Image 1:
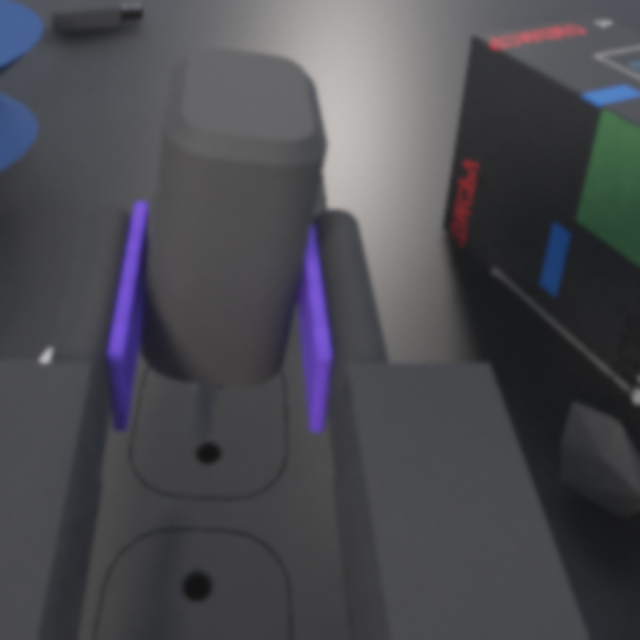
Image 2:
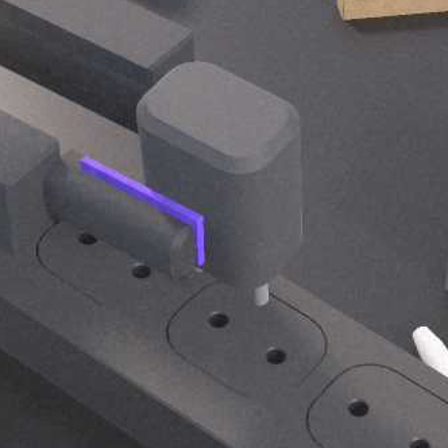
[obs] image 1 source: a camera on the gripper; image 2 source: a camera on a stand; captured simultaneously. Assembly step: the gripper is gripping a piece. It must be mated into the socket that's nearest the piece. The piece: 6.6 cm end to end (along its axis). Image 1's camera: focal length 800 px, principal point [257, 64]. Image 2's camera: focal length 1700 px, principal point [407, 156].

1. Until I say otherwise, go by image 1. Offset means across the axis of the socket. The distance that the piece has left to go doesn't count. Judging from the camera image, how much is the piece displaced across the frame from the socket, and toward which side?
2.1 mm toward the left
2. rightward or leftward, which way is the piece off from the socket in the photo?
leftward
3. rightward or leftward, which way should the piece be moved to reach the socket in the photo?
rightward
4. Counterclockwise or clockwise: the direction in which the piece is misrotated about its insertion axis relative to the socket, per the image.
counterclockwise
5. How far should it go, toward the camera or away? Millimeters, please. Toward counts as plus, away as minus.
-7.5 mm
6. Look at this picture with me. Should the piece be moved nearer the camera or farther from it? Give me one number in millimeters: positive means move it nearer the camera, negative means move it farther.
-7.5 mm
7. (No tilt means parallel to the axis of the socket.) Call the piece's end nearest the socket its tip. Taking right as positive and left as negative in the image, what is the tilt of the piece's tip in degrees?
-6°
